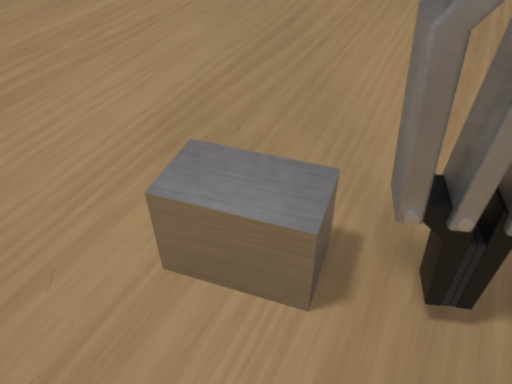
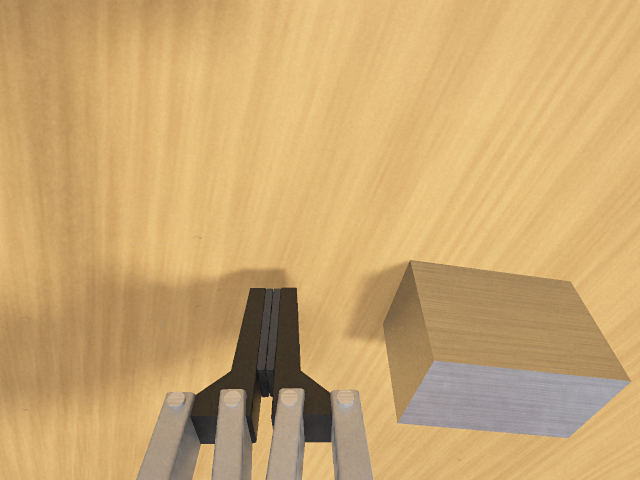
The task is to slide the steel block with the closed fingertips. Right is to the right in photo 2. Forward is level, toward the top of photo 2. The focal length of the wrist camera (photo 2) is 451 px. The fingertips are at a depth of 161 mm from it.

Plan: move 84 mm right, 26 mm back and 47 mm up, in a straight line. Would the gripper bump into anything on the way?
Yes.

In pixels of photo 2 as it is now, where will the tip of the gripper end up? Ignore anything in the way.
(536, 466)

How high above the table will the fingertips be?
58 mm

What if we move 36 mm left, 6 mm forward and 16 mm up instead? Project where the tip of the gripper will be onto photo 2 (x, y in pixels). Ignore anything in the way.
(158, 329)
